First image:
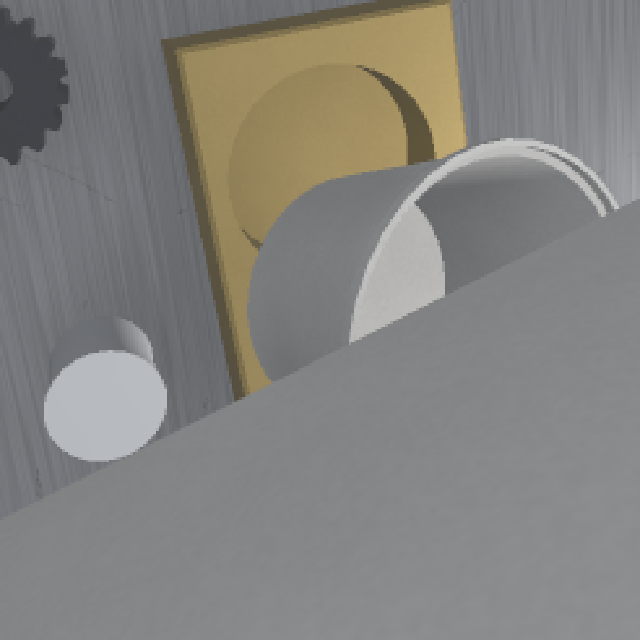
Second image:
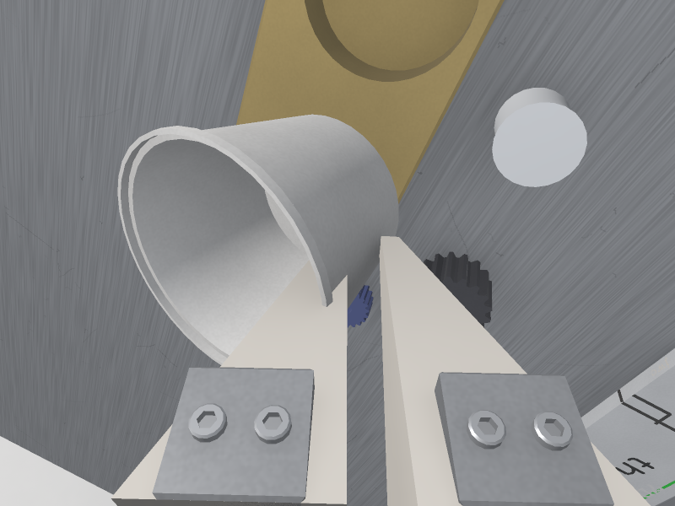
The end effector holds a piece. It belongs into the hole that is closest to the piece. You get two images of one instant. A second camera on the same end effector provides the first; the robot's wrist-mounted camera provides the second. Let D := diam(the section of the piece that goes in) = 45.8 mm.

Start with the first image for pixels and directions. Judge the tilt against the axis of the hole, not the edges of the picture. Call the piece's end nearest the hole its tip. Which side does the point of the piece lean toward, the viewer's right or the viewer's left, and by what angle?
The viewer's left, 16°
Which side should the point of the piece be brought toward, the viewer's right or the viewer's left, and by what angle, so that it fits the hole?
The viewer's right, 16°
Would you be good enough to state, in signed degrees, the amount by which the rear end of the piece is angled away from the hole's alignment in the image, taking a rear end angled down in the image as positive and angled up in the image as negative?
-9°
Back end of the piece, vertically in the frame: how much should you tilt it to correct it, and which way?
9°, down
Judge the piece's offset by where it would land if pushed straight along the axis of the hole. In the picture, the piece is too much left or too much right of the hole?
Too much left
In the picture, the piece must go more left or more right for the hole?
More right
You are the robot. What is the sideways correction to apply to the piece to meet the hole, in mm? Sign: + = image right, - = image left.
+6 mm
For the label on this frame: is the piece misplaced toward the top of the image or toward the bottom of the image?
Bottom
